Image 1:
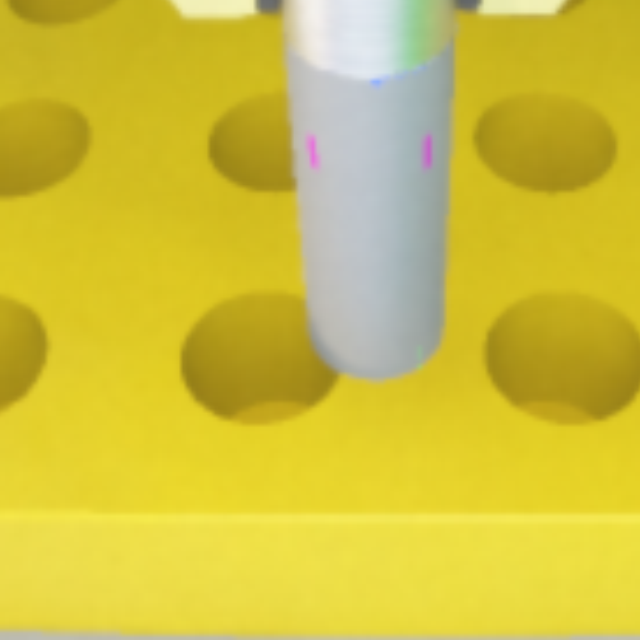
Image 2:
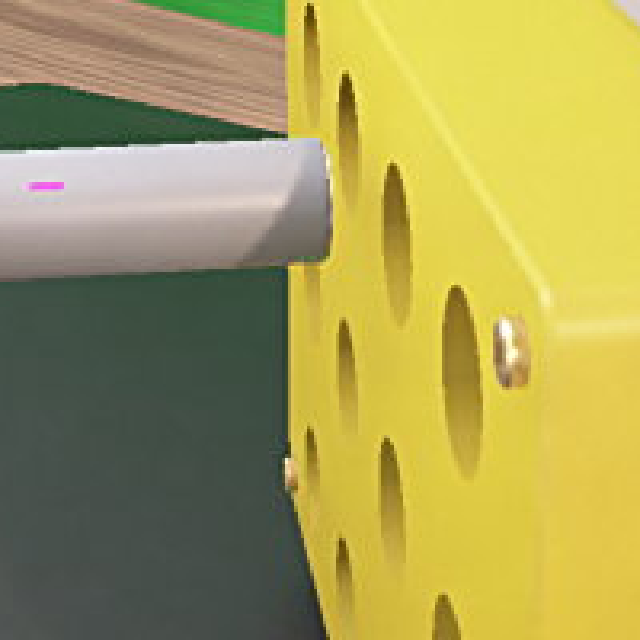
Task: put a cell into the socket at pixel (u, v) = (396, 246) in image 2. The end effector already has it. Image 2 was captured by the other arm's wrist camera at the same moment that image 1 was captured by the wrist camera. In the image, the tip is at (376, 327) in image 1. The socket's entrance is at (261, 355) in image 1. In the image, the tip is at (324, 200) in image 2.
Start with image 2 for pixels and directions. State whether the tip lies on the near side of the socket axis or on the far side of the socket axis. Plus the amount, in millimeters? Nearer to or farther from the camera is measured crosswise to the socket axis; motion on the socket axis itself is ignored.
8 mm to the far side

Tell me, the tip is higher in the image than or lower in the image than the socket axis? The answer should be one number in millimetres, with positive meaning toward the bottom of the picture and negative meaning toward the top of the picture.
-4

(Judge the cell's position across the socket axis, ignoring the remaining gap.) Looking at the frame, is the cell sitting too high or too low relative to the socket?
Too high
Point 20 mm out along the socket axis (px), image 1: (237, 183)
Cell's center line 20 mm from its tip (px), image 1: (372, 142)
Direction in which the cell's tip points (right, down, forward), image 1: [0.00, 0.57, 0.82]
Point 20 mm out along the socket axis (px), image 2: (144, 260)
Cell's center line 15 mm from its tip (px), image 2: (145, 209)
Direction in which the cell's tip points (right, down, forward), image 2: [0.99, -0.06, 0.13]
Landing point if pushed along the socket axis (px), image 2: (376, 197)
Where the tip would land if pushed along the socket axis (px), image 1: (377, 361)

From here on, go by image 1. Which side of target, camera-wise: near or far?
Near.
